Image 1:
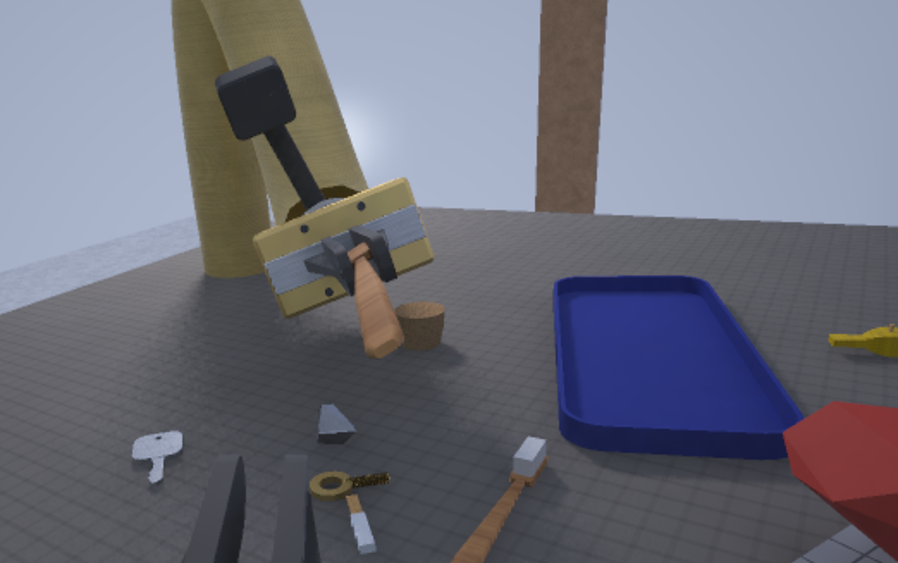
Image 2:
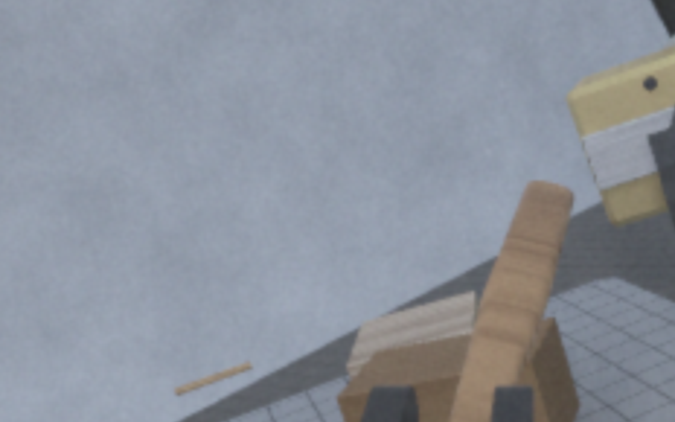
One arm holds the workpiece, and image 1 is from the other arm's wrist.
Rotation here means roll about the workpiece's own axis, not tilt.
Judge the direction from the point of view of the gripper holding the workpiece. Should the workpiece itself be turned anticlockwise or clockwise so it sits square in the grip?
anticlockwise
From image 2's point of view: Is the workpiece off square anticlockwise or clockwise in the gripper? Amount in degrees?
clockwise, 12°
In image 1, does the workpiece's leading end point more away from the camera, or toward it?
toward
